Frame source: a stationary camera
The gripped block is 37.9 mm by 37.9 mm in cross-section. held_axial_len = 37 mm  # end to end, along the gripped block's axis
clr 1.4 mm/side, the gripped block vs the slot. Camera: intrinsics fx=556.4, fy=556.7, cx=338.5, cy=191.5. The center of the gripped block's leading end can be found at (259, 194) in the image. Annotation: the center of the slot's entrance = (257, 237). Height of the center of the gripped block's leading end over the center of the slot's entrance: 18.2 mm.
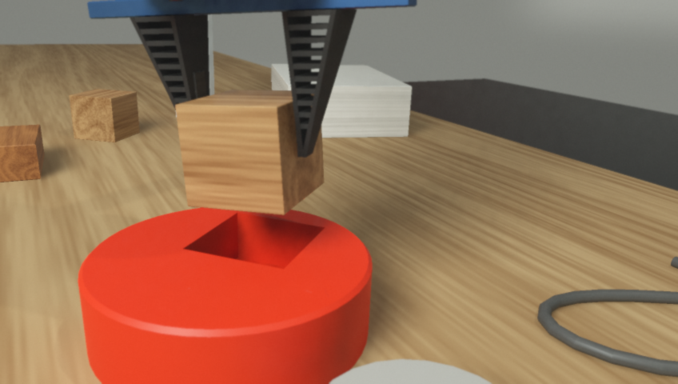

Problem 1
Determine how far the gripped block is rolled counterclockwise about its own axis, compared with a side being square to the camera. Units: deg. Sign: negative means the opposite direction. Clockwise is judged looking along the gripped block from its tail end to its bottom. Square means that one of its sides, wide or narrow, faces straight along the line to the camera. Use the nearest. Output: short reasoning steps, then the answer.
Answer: Across its bottom, its midline runs from (215, 190) to (305, 197)
Square to the camera, that would run from (208, 198) to (309, 190)
So it's rolled about 29° clockwise
Answer: -29
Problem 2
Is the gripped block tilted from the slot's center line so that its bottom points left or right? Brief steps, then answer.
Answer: Bottom at (259, 194)
30 mm back along its center line: (253, 115)
If it were straight, that would be at (258, 115)
The difference has a component of 5.7 px left
At about 2.8 px/mm, that's 5.7 / 2.8 = 2.0 mm
Its tail end leans asin(2.0 / 30) = 4° that way, so its bottom points right
Answer: Right
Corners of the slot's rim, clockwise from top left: (182, 248), (237, 212), (325, 227), (283, 269)
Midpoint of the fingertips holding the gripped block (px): (253, 152)
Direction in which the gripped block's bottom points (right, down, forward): [0.03, 0.95, 0.31]
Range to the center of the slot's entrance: 22.0 cm
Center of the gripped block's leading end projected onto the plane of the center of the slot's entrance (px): (259, 238)
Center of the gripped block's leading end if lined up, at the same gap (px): (257, 193)
